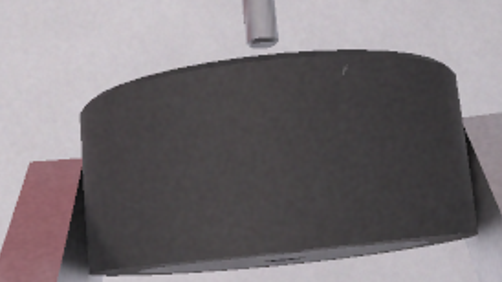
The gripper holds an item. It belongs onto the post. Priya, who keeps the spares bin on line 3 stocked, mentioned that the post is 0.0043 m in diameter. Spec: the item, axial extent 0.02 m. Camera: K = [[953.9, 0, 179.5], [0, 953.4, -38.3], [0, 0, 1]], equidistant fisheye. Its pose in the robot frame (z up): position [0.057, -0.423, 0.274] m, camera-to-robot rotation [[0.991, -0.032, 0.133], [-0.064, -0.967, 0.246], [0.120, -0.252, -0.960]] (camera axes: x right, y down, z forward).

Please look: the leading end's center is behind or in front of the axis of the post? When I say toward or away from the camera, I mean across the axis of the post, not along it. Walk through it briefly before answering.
Leading end at (268, 99), post at (262, 45)
Gap along the axis ≈ 8.0 mm
Pushed straight on, it lands at (261, 37)
Its miss has a component of 8.3 px toward the viewer
Scale that way ≈ 2.05 px/mm
Offset = 8.3 / 2.05 = 4.0 mm
=> in front

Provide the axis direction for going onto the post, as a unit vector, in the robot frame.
[0.00, 0.99, -0.11]

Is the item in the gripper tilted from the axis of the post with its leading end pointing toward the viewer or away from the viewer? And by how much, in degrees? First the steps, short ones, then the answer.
Leading end at (268, 99)
10 mm back along its center line: (276, 179)
If it were straight, that would be at (276, 179)
The difference has a component of 0.0 px away from the viewer
At about 0.98 px/mm, that's 0.0 / 0.98 = 0.0 mm
Its back end leans asin(0.0 / 10) = 0° that way
=> 0°

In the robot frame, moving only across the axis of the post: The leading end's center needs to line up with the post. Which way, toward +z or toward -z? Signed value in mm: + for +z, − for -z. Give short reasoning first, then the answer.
Move to the right ≈ 0.1 mm, along [0.98, 0.02, 0.22]
Move away from the viewer ≈ 4.1 mm, along [0.22, -0.10, -0.97]
z: 0.1 × 0.22 + 4.1 × -0.97 = -4.0 mm
=> -4.0

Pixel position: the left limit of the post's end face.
(250, 46)

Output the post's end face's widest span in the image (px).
25

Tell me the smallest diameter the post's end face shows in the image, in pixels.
7

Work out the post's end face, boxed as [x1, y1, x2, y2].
[250, 41, 275, 48]
